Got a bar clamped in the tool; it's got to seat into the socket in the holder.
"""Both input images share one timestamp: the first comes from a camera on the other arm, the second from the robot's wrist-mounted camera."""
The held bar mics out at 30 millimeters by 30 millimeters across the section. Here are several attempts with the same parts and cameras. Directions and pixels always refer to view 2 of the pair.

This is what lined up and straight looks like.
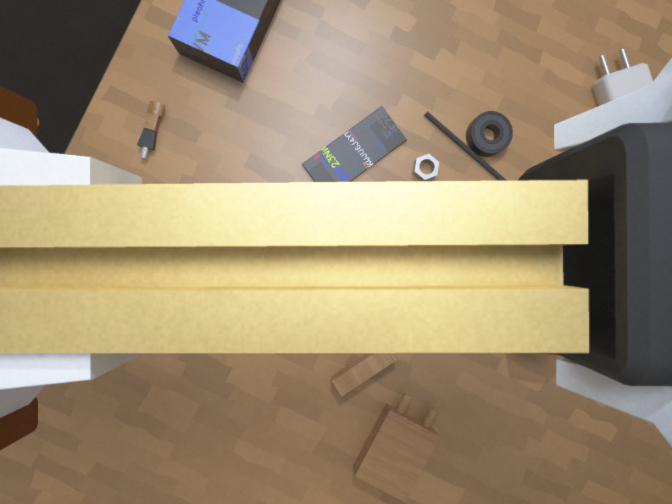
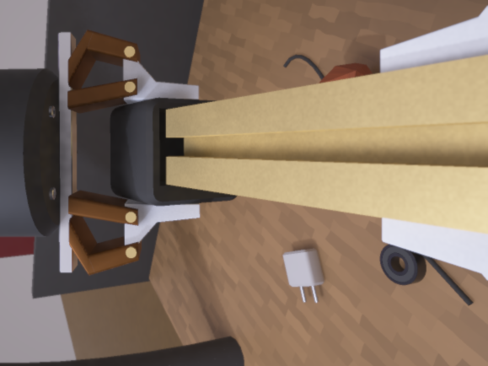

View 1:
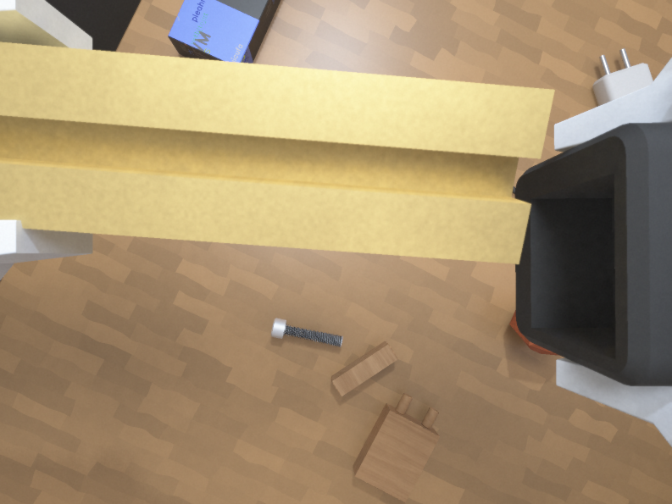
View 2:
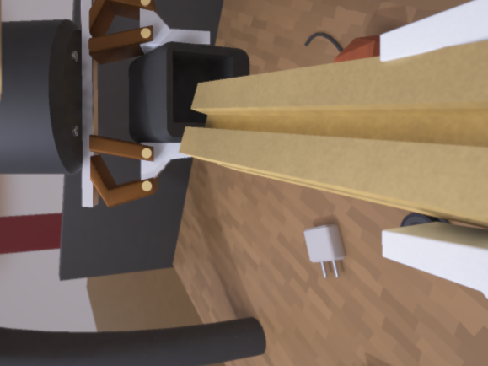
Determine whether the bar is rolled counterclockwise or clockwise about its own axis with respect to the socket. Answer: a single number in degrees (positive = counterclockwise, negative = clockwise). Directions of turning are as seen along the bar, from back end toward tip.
-16

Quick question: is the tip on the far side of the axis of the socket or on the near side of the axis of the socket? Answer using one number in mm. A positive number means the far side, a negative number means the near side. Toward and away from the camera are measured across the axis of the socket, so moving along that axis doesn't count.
-4.2
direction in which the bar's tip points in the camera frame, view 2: [-0.35, -0.07, 0.93]

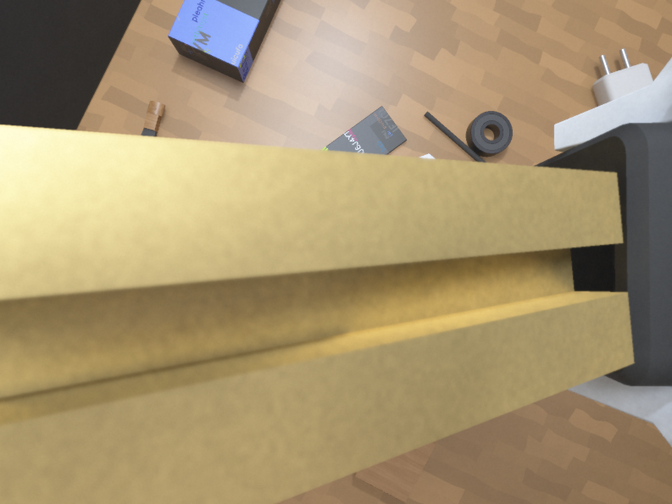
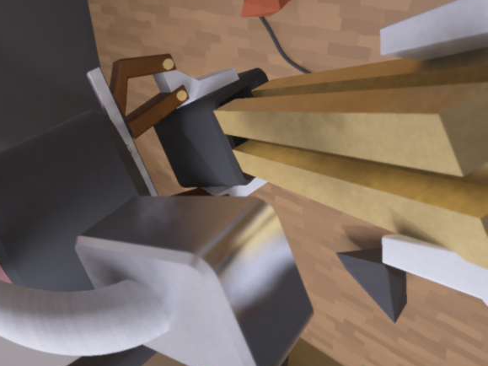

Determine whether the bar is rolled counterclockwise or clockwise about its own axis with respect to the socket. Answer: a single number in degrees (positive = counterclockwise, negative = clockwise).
2

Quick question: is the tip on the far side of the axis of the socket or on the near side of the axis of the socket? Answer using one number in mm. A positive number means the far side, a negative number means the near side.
-9.0
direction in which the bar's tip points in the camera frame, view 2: [-0.15, -0.08, 0.98]
